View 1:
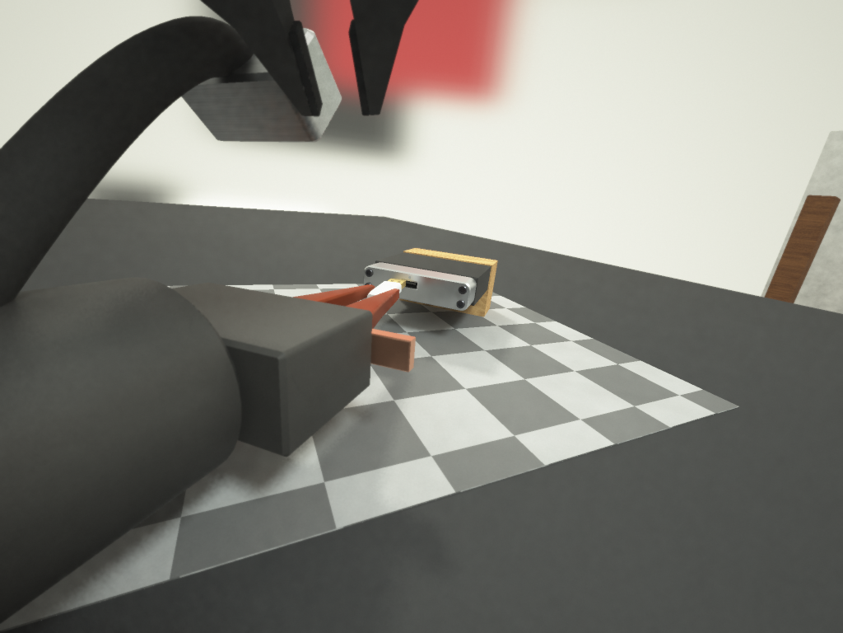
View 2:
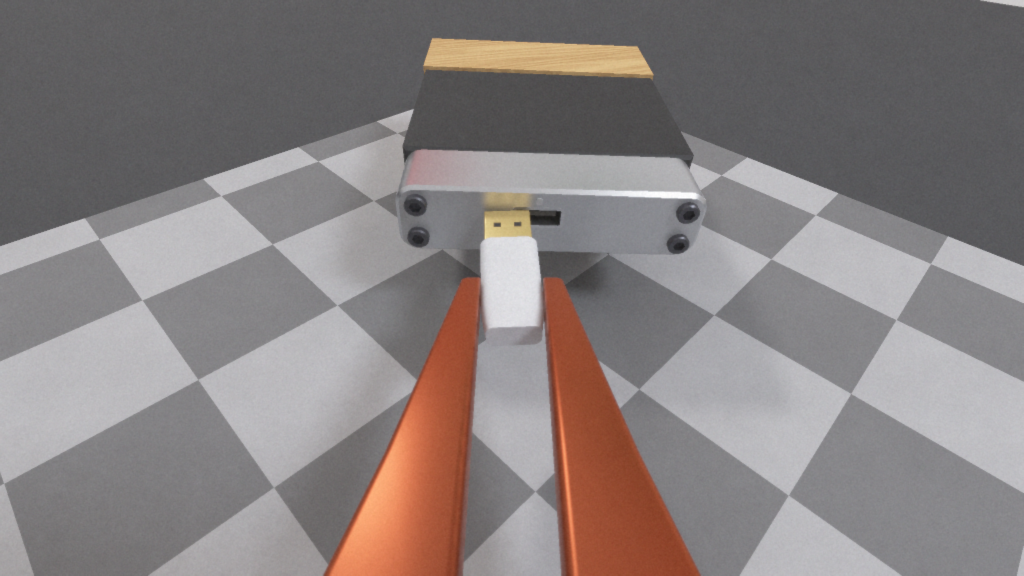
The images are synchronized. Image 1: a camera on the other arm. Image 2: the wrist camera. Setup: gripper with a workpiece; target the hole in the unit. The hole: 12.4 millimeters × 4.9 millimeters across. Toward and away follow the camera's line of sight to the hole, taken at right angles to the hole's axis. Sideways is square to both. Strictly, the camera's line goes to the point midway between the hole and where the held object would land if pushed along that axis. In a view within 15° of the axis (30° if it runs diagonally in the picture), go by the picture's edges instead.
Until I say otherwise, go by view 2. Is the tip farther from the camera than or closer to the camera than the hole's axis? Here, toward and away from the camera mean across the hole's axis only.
closer
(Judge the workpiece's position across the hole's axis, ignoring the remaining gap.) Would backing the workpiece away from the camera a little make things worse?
No
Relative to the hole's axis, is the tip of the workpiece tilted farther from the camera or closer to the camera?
closer
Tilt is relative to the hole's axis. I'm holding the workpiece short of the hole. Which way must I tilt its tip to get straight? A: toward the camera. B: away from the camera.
B
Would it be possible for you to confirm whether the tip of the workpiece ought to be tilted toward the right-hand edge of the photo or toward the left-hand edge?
It ought to be tilted toward the right-hand edge.
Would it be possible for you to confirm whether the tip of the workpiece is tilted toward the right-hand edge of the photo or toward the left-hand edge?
It is tilted toward the left-hand edge.
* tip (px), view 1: (398, 282)
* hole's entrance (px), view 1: (409, 284)
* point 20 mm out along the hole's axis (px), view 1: (398, 289)
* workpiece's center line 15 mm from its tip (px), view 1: (390, 288)
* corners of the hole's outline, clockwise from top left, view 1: (401, 279), (417, 282), (416, 289), (401, 286)
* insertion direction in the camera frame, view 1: [0.34, -0.27, 0.90]
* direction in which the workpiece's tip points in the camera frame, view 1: [0.31, -0.37, 0.88]
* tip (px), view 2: (506, 216)
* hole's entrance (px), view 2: (537, 217)
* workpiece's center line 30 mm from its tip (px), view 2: (511, 301)
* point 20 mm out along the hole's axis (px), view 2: (541, 264)
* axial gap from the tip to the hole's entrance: 0.6 mm
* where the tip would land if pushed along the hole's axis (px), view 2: (506, 215)
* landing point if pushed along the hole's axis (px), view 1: (398, 281)
